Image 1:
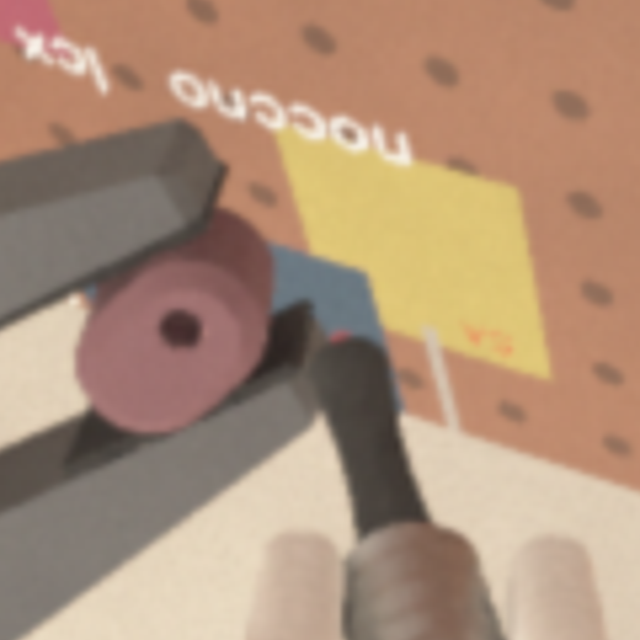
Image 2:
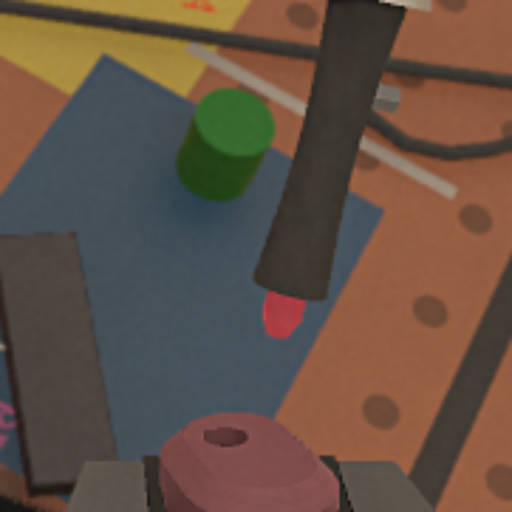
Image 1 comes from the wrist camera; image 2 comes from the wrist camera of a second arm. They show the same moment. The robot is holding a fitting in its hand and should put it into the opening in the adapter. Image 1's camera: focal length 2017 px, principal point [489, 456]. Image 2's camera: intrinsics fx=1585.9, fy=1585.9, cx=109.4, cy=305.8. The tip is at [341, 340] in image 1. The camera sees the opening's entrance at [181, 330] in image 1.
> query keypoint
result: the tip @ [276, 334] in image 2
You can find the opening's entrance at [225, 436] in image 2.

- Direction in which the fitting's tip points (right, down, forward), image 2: [-0.23, 0.94, 0.26]
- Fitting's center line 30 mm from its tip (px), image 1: [402, 560]

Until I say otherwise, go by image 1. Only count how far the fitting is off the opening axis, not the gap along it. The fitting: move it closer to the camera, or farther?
Farther

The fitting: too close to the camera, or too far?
Too close

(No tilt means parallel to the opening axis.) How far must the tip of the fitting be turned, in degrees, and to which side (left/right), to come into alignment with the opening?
12 degrees, right
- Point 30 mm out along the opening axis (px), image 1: [139, 492]
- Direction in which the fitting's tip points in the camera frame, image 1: [-0.21, -0.60, 0.77]
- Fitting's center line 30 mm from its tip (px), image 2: [361, 22]
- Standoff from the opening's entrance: 4.1 mm
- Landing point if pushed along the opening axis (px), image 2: [275, 374]
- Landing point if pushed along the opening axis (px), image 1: [342, 321]

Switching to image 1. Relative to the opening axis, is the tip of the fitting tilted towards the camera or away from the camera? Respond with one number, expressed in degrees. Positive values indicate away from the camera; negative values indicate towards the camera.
-8
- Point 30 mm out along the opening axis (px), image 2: [233, 101]

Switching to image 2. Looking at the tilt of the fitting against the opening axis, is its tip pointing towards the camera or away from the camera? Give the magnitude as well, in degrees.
Towards, 7 degrees

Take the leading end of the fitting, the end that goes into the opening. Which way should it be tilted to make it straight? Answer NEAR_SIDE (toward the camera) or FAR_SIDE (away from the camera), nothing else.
FAR_SIDE
